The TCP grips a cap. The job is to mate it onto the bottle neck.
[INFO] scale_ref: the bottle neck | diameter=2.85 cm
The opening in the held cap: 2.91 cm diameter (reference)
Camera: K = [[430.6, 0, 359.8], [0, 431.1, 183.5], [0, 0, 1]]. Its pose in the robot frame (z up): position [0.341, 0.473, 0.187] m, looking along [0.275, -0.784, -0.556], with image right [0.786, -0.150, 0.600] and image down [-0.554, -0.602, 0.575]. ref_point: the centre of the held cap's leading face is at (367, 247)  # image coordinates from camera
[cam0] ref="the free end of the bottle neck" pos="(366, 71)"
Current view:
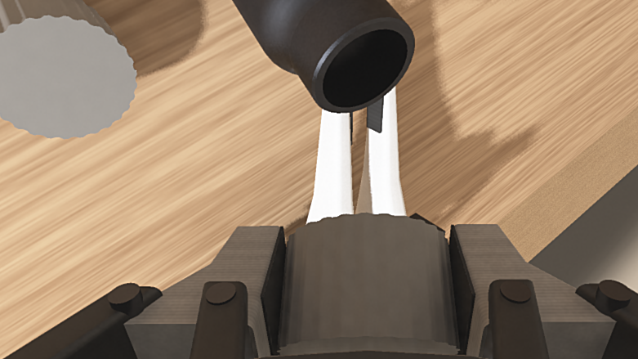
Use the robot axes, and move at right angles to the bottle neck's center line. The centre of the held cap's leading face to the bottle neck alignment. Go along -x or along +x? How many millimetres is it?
+x, 19.9 mm
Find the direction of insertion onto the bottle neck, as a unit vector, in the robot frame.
[0.15, 0.20, -0.97]
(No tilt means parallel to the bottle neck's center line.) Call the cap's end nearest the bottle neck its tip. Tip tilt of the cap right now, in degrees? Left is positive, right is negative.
-27°
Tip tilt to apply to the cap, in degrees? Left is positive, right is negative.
+27°
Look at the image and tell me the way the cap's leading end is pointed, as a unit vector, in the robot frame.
[0.62, 0.13, -0.78]
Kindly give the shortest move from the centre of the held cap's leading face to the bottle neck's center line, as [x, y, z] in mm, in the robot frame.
[19.9, 8.9, 5.0]
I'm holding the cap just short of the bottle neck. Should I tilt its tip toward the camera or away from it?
Toward the camera.
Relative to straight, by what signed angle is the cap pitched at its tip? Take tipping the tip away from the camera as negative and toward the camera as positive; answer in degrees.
-11°
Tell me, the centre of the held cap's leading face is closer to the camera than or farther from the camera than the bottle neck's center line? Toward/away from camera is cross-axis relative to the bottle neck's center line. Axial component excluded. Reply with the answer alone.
Farther
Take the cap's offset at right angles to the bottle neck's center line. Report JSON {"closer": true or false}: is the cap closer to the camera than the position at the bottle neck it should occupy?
{"closer": false}
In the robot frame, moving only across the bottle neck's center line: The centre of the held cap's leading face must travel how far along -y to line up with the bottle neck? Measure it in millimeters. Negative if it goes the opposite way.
-8.9
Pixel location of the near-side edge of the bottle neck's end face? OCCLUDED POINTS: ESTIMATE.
(349, 35)
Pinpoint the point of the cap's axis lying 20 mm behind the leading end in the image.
(368, 345)
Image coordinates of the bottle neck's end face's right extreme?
(413, 38)
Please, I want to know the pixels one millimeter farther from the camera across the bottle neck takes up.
2.6
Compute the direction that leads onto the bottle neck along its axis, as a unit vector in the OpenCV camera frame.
[-0.49, -0.76, 0.42]
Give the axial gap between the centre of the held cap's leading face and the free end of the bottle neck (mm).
35.6 mm
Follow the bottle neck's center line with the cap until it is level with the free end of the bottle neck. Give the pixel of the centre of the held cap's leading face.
(296, 130)
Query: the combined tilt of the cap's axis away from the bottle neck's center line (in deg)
29°
